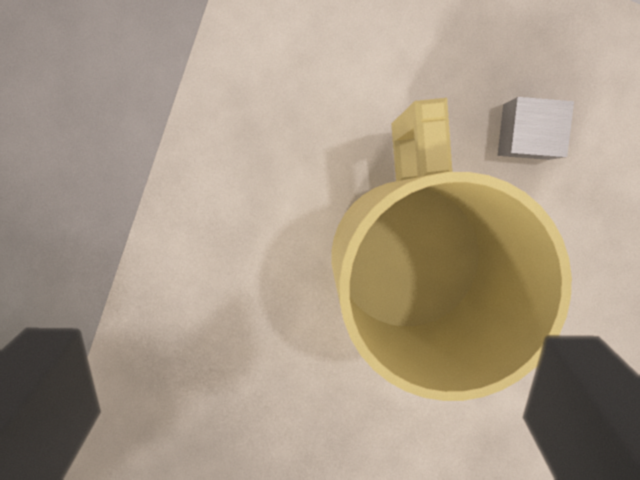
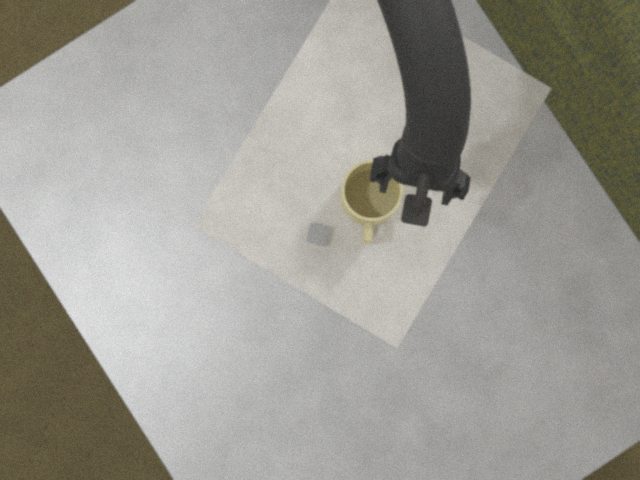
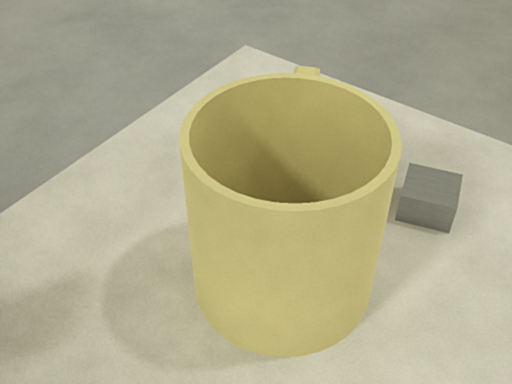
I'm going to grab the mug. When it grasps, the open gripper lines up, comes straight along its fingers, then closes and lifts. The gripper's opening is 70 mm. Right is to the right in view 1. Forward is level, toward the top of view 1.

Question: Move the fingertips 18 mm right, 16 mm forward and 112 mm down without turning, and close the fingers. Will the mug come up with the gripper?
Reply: Yes
